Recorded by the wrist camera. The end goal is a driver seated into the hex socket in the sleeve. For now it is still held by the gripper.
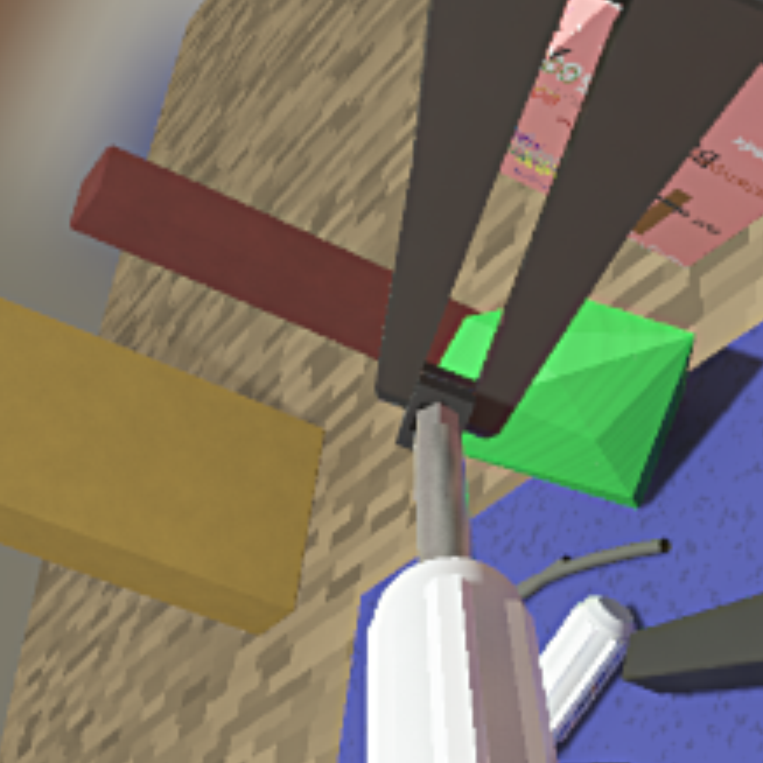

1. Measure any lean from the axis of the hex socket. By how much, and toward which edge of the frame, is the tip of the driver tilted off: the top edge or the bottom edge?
8° toward the top edge
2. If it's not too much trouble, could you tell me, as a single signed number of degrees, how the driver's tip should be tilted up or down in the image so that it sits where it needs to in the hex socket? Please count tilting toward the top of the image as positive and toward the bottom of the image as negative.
-8°
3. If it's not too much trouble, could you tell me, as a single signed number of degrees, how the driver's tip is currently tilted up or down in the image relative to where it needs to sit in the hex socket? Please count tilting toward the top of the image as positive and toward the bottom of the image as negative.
+8°
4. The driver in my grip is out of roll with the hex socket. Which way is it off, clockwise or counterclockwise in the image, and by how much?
Counterclockwise, by 17°.
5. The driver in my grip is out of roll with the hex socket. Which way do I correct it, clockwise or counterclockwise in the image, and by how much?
Clockwise, by 17°.
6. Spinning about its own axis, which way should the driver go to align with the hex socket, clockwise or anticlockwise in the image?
It should go clockwise.
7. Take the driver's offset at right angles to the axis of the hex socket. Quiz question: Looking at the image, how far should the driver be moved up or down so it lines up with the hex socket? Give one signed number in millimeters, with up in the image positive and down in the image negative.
-2 mm
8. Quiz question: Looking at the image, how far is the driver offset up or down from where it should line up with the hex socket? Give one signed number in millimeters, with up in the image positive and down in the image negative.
+2 mm
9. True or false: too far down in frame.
False
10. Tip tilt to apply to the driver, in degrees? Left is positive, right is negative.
-3°
